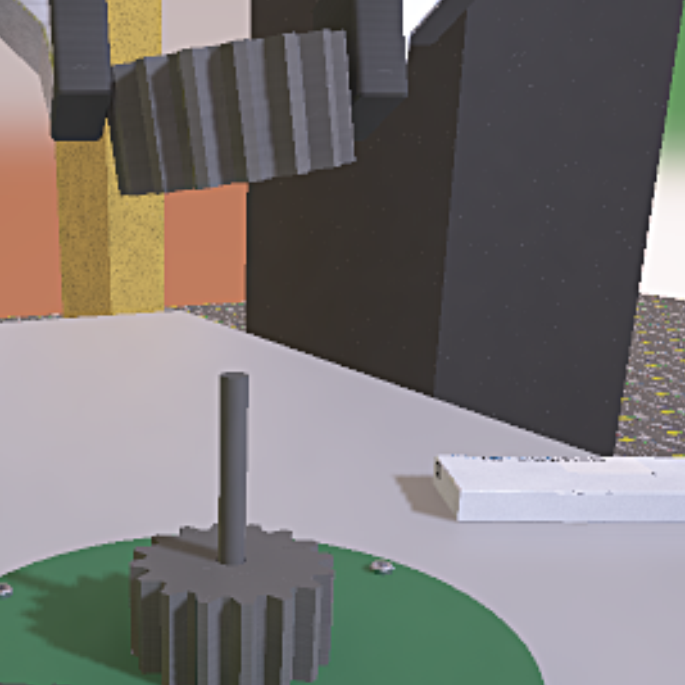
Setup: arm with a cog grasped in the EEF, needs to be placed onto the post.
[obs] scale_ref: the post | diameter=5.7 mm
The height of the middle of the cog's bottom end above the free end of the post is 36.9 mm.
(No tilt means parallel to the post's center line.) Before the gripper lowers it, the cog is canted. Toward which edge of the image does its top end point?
Left
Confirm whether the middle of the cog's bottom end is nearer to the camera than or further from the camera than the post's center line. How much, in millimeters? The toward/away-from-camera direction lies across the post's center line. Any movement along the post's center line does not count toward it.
Unclear from this view: somewhere between 10.0 mm nearer and 1.0 mm further. I'd look again from closer, or from another side.
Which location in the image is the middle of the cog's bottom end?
(236, 177)
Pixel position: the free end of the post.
(234, 374)
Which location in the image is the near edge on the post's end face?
(234, 378)
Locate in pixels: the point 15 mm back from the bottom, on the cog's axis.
(225, 89)
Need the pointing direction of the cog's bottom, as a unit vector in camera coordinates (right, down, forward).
[0.14, 0.92, 0.36]
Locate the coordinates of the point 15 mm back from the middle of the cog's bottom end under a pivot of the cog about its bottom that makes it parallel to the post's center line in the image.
(237, 88)
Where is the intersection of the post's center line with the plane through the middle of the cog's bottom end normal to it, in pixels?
(237, 177)
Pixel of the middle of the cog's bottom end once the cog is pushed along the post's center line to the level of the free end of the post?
(233, 375)
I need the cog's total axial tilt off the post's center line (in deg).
8
